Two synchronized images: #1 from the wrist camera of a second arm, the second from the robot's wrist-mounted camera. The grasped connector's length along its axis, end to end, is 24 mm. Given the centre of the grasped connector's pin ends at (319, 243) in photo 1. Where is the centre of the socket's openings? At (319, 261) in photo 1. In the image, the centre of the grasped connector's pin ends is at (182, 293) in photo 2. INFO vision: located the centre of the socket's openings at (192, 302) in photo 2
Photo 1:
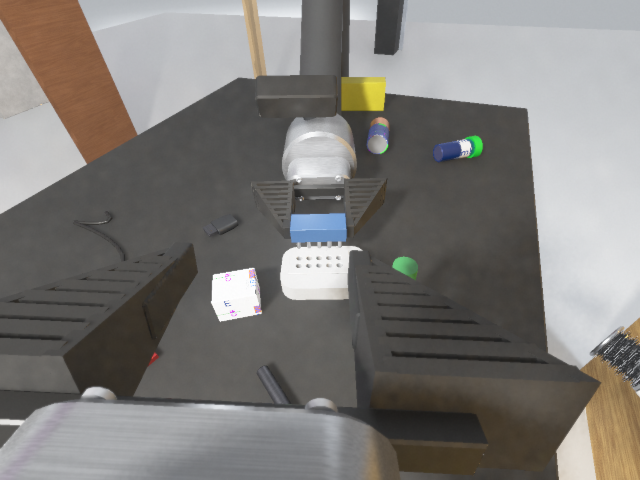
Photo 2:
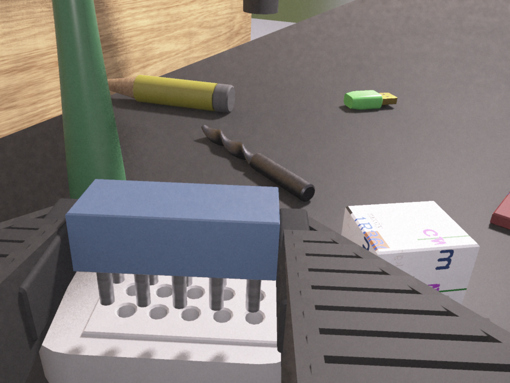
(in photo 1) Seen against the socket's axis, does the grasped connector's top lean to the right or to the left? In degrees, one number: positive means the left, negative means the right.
0
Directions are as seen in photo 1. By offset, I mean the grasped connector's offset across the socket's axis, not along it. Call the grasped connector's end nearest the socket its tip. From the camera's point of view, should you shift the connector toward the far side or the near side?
The near side
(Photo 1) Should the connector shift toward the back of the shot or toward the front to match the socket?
Toward the front
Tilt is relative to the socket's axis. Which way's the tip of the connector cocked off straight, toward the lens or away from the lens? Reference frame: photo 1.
Away
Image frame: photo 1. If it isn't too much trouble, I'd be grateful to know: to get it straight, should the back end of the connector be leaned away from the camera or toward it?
Away
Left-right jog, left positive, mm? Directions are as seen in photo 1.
0.9 mm
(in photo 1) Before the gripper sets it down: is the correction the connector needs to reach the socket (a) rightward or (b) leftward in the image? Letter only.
b
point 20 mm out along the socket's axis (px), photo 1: (318, 243)
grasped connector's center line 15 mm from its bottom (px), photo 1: (318, 229)
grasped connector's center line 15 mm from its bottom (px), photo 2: (181, 236)
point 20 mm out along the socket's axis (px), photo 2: (190, 237)
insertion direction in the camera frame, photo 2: [-0.03, 0.88, 0.48]
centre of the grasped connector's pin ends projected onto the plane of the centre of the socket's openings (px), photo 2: (184, 329)
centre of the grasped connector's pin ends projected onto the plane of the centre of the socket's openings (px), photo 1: (319, 252)
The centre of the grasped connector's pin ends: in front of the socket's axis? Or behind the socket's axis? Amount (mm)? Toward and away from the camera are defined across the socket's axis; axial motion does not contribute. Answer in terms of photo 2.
9.3 mm in front
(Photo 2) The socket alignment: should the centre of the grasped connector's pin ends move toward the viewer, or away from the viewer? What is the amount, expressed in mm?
9.3 mm away
